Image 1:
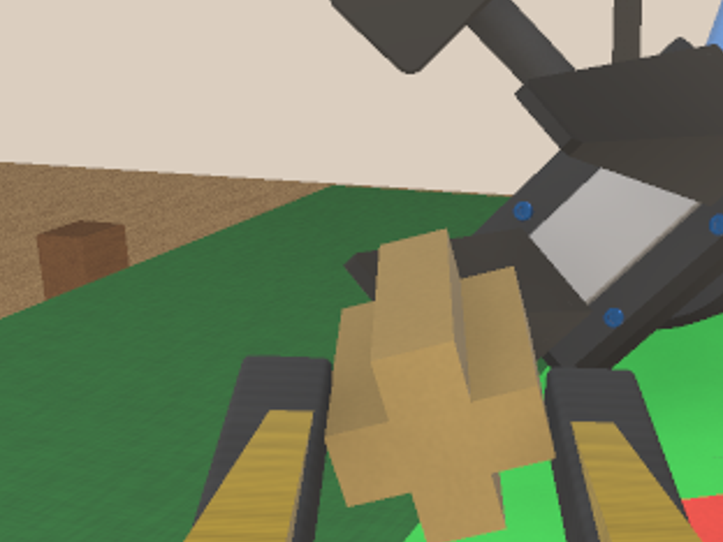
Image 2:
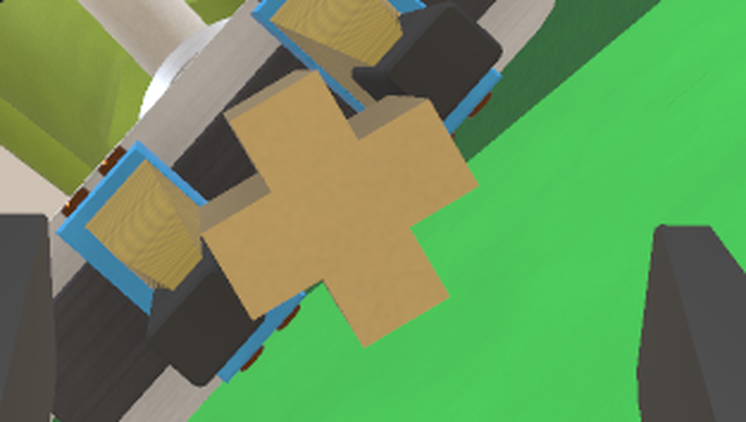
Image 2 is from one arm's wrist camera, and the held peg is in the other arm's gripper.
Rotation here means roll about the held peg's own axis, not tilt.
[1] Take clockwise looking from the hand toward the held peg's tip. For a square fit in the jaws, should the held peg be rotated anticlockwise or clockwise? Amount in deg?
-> clockwise, 17°

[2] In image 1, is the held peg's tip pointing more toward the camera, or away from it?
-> away

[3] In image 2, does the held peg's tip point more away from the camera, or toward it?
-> toward
